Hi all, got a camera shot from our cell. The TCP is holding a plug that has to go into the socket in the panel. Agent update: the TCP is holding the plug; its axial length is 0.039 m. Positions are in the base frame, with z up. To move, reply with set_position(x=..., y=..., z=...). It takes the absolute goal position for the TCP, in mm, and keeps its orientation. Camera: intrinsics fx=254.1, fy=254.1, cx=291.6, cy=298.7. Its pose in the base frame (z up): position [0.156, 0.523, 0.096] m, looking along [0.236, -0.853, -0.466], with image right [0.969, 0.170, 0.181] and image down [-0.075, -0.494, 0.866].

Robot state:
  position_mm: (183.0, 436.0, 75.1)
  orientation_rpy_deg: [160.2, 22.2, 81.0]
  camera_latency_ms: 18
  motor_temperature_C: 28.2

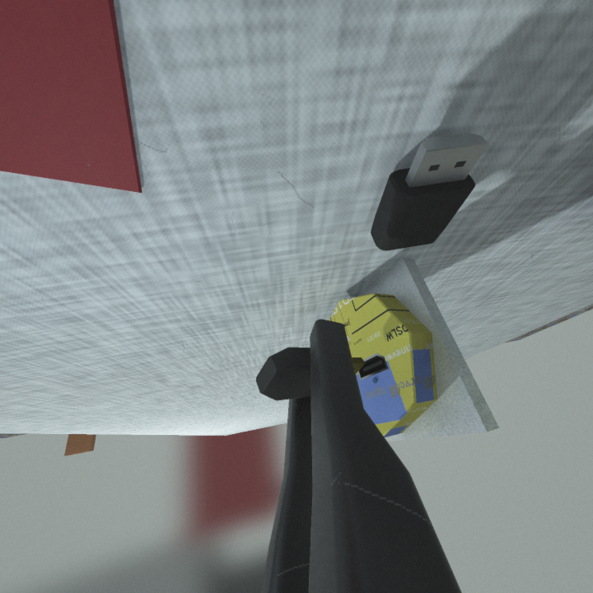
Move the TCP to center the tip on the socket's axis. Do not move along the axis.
set_position(x=183.9, y=439.6, z=75.0)

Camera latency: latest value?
18 ms

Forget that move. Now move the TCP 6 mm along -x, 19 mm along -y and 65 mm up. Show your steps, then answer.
Now at (183.0, 436.0, 75.1)
Move by (-6.0, -19.0, 65.0)
x: 183.0 - 6.0 = 177.0
y: 436.0 - 19.0 = 417.0
z: 75.1 + 65.0 = 140.1
=> set_position(x=177.0, y=417.0, z=140.1)
